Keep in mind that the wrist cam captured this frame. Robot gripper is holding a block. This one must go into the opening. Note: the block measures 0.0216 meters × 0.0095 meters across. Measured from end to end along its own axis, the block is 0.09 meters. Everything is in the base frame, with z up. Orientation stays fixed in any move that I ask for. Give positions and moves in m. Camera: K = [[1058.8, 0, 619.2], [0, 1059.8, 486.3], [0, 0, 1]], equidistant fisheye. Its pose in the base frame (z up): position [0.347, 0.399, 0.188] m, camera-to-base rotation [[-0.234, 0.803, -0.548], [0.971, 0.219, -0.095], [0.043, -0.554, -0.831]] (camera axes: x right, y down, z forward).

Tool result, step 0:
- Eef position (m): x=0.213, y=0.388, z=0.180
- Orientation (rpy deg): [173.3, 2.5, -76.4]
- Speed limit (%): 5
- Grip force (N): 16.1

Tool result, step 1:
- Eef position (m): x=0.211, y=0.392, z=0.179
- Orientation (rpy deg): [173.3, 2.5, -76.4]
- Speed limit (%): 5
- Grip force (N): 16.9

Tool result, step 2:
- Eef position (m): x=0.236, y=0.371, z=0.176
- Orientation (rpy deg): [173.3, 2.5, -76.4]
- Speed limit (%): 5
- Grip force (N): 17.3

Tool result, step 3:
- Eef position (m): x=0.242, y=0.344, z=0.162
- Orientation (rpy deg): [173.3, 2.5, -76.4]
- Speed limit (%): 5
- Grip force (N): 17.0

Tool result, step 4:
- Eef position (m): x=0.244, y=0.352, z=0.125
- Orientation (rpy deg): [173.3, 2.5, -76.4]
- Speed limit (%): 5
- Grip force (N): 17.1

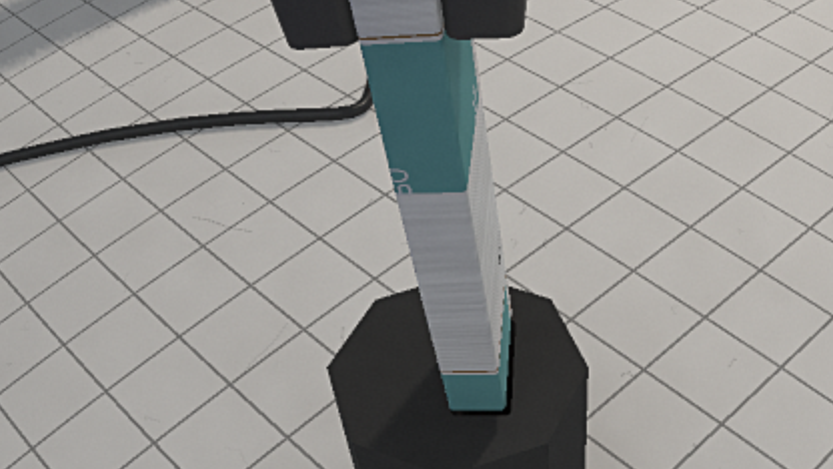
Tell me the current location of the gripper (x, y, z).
x=0.244, y=0.352, z=0.125
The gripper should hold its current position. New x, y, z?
x=0.244, y=0.352, z=0.125
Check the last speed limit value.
5%
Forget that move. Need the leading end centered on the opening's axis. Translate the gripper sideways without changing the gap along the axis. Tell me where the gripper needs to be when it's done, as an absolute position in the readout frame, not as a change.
x=0.242, y=0.352, z=0.125
